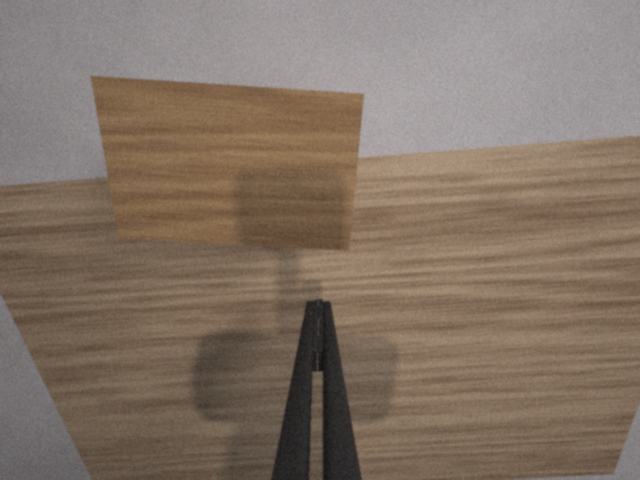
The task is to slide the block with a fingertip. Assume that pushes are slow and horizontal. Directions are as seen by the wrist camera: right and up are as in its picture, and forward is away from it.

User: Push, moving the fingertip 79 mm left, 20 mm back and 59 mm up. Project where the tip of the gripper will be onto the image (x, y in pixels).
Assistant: (145, 191)

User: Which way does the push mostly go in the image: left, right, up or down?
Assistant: left

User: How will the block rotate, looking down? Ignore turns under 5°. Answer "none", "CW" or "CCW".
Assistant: CW
